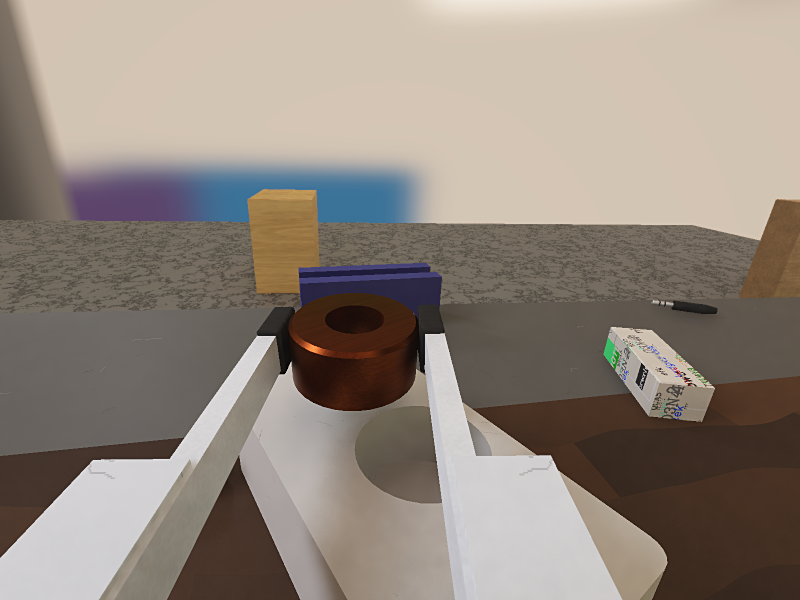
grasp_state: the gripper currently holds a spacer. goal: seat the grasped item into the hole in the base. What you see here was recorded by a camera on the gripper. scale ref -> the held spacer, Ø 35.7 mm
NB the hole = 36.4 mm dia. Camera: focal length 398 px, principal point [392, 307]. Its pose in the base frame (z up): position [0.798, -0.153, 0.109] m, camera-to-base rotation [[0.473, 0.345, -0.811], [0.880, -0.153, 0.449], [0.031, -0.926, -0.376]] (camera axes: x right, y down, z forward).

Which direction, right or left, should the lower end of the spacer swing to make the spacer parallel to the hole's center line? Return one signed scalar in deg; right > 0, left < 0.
0.5
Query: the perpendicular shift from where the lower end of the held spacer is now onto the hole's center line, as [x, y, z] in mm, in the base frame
[24.0, 9.3, 0.0]
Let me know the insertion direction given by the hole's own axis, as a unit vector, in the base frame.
[0.00, 0.00, -1.00]
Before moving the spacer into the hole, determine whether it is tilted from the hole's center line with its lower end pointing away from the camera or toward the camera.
Away
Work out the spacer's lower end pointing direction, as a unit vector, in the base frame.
[-0.08, 0.03, -1.00]
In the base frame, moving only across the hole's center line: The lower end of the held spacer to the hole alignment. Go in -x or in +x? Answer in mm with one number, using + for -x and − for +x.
-24
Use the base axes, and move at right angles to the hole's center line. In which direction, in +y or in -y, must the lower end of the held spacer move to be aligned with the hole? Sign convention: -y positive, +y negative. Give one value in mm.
-9
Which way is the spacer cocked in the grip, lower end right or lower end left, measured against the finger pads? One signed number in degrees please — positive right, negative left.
-3.3
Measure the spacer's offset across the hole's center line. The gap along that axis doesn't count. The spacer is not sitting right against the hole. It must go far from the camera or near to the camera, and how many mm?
Near to the camera, by 17 mm.
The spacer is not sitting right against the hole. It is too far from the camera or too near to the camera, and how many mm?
Too far from the camera, by 17 mm.
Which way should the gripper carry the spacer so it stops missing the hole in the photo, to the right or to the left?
It should carry it to the right.
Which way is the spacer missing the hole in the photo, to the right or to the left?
It's missing it to the left.
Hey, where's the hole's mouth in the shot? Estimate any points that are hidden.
[422, 447]
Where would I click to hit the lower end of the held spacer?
[355, 369]
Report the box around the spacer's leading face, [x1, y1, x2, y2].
[292, 338, 415, 411]
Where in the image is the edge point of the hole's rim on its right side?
[490, 449]
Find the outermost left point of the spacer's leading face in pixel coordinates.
[294, 367]
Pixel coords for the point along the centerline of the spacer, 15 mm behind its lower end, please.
[354, 325]
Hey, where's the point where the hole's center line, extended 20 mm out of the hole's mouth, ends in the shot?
[427, 383]
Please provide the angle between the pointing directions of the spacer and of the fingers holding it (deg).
85.7°
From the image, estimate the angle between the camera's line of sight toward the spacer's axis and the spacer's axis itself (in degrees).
54.2°
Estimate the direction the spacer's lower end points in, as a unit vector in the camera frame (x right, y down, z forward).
[-0.04, 0.89, 0.45]
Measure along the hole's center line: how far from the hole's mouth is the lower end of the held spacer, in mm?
13 mm
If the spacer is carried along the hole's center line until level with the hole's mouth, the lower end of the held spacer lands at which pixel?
[355, 407]
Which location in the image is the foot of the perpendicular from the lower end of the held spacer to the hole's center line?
[426, 406]
